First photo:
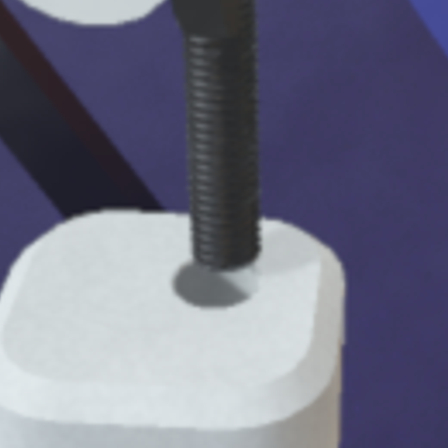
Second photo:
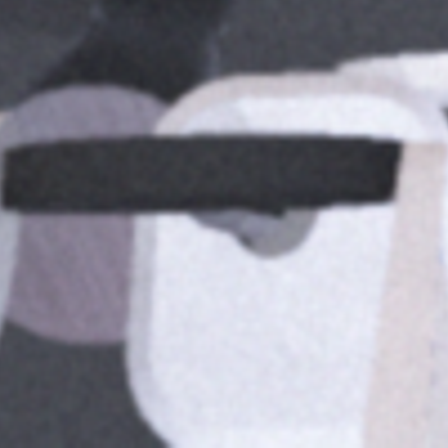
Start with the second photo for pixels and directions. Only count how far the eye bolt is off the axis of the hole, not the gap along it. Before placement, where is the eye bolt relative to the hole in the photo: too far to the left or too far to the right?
It's too far to the left.
